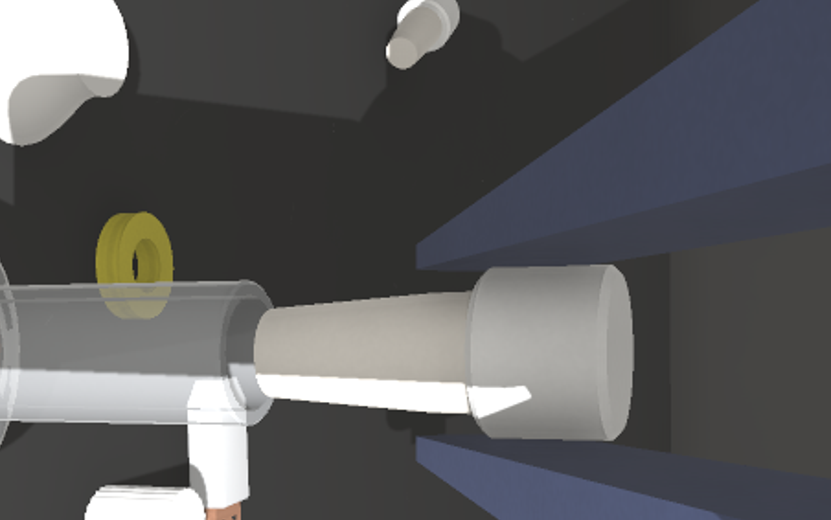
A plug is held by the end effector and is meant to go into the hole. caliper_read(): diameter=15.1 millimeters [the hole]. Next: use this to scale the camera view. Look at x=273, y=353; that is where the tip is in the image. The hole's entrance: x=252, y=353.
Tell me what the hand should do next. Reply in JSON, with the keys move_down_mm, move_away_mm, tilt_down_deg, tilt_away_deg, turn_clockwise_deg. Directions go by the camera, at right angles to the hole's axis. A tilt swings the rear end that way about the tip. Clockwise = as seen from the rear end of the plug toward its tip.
{"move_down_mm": 0.0, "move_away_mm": 0.0, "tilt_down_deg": 0, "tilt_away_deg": 0, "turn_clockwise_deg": 0}
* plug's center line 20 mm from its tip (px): x=420, y=352
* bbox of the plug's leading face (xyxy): [253, 308, 291, 397]
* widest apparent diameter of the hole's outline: 116 px
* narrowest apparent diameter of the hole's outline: 51 px
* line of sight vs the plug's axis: 65 degrees
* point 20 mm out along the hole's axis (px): x=397, y=353
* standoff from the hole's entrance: 0.0030 m
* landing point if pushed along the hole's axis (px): x=252, y=353
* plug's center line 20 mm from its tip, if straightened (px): x=420, y=352
